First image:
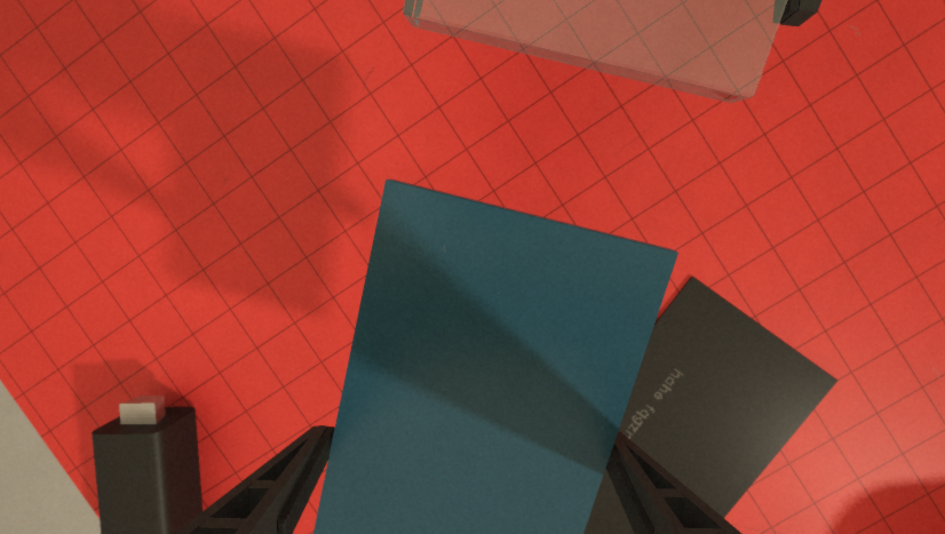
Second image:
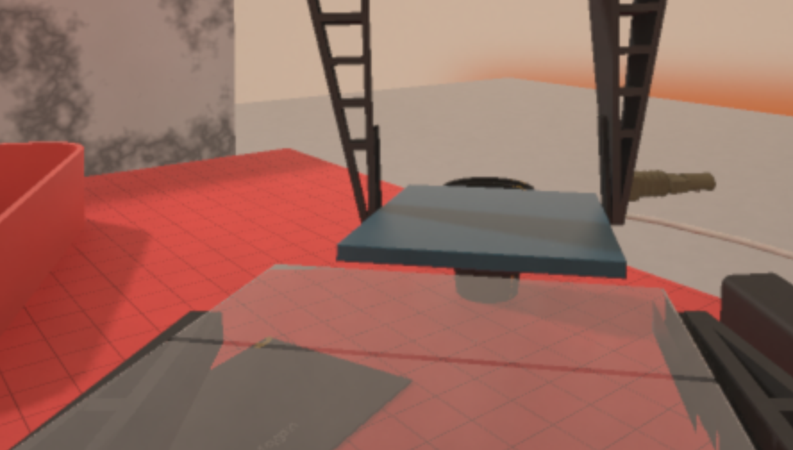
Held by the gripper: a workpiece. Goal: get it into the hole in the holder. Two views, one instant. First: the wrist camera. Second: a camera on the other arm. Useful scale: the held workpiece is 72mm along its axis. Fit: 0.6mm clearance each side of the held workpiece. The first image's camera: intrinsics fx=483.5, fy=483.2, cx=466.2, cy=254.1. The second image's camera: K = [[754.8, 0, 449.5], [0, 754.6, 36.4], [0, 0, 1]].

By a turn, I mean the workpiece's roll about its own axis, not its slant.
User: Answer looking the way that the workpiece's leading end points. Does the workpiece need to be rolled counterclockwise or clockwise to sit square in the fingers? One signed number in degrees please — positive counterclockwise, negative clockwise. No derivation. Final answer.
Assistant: -4

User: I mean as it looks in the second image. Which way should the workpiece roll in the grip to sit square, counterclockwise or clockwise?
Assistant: counterclockwise

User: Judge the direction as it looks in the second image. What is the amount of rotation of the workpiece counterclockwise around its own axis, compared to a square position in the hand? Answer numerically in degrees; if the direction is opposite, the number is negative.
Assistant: -4
